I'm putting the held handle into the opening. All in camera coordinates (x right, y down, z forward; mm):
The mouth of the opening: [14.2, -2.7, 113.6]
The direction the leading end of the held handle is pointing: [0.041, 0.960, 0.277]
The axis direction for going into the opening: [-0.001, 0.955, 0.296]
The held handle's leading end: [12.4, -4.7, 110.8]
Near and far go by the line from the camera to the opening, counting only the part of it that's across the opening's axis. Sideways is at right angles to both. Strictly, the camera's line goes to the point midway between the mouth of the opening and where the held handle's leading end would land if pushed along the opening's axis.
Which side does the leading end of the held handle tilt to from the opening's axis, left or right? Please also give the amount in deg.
Right, 3°
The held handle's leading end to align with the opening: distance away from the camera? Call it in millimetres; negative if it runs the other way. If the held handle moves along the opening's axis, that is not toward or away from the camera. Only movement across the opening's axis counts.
2.3
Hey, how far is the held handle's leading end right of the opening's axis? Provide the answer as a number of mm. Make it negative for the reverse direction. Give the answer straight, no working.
-1.5
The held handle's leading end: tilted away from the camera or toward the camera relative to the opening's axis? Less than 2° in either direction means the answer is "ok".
ok
